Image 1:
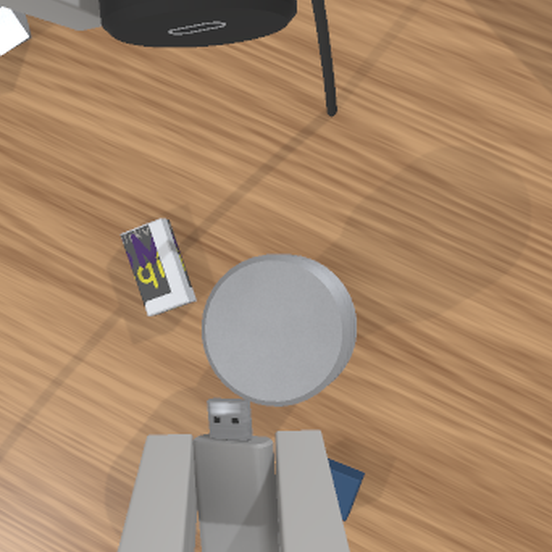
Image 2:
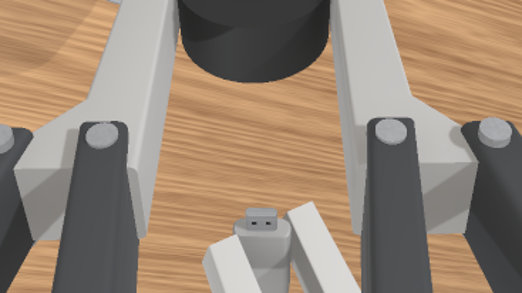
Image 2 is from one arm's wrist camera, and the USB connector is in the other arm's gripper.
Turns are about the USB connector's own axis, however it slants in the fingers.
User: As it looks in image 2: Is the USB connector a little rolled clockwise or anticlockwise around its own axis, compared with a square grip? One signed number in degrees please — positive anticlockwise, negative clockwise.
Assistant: -29

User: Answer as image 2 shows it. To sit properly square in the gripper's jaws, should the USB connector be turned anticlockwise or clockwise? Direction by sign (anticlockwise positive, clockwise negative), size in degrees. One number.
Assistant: +29

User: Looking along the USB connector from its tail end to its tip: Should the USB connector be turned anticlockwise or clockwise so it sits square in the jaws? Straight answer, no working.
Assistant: clockwise

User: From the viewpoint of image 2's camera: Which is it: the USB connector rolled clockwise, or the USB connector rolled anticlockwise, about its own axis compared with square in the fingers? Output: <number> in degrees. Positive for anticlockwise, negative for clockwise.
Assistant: -29
